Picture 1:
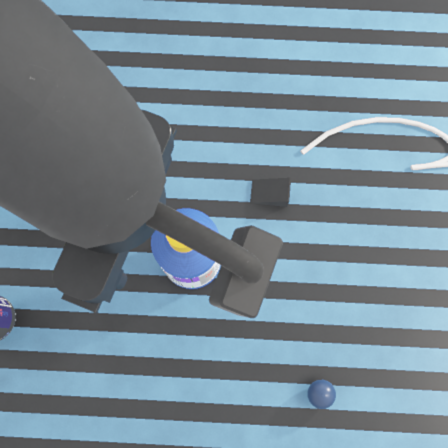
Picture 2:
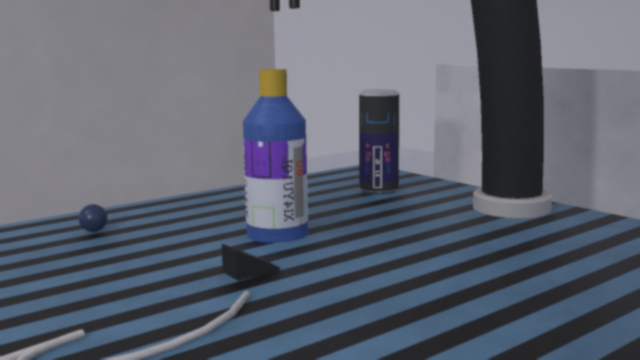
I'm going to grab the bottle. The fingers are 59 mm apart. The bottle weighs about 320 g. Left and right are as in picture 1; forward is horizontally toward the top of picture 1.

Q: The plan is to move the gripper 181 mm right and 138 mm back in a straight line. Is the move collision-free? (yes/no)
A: yes
